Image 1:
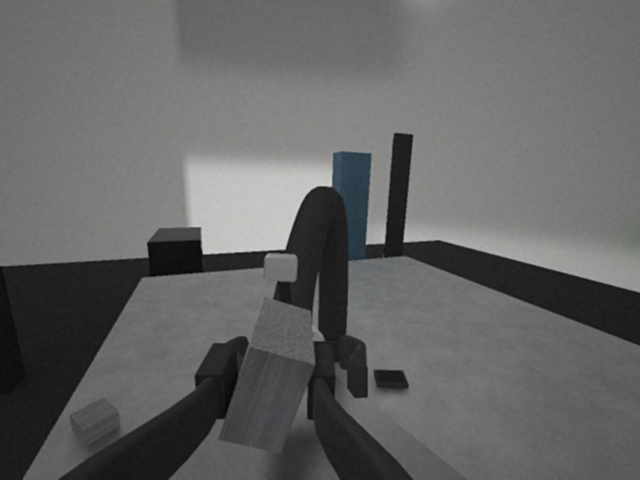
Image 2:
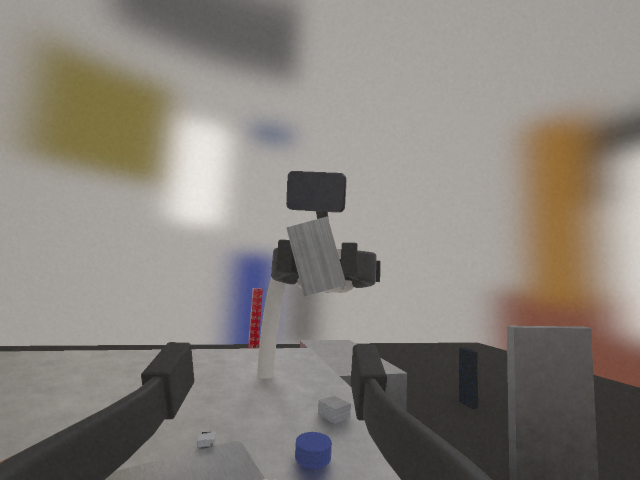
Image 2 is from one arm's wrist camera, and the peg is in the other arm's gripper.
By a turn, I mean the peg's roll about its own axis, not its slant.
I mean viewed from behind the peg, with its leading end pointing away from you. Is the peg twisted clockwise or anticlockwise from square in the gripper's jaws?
clockwise
